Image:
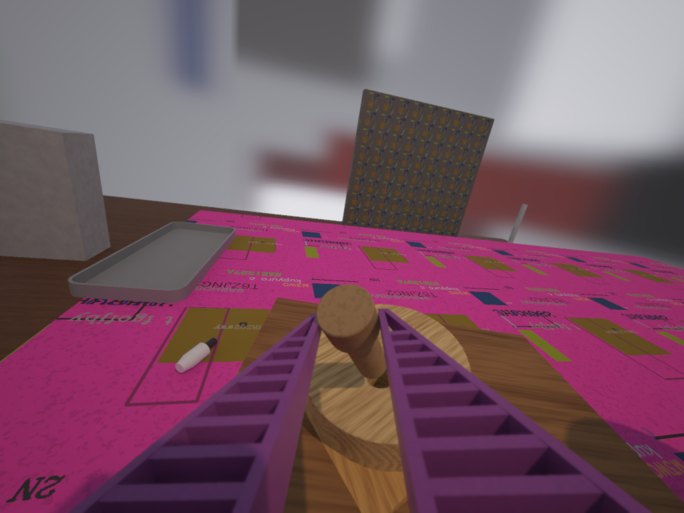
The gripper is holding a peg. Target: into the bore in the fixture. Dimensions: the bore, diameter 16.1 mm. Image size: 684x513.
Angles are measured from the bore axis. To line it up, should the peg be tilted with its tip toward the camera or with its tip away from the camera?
Tilt it 20° with its tip toward the camera.

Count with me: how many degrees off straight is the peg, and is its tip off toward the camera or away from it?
20 degrees, away from the camera.

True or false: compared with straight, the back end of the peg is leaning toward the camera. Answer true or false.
true

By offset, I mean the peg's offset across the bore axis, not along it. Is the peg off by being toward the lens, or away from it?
Toward the lens, 6.4 mm.

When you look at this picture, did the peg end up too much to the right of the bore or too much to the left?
left

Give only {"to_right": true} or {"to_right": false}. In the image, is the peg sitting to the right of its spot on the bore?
{"to_right": false}

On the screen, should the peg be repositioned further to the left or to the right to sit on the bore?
It should be repositioned further to the right.

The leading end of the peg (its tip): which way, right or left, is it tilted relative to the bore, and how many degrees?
Right, 9°

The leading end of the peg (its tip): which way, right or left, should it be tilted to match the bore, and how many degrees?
Left, 9°

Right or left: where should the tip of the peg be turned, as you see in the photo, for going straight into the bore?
left
